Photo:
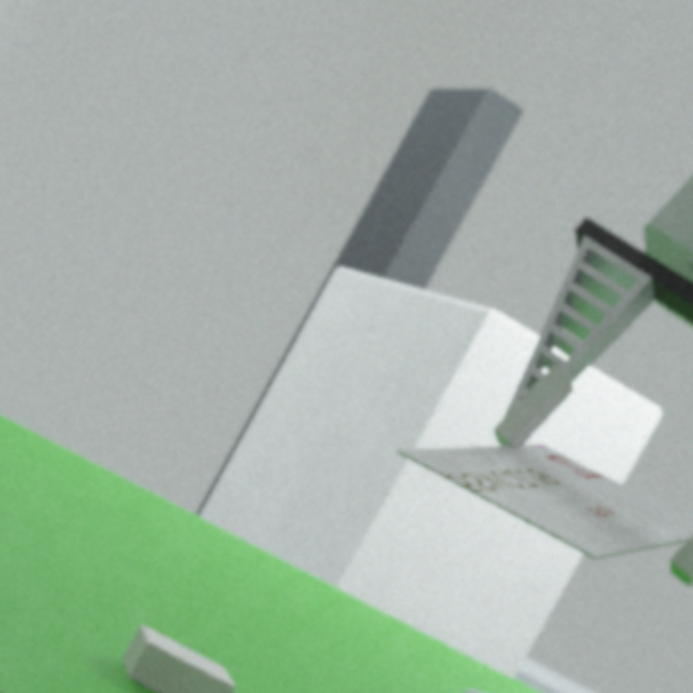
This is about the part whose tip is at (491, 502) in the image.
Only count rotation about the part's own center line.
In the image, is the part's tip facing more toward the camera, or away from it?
Toward
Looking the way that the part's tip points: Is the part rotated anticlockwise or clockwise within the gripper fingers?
Clockwise
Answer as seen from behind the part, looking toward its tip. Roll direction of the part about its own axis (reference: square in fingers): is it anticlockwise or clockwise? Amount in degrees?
Clockwise, 9.8°
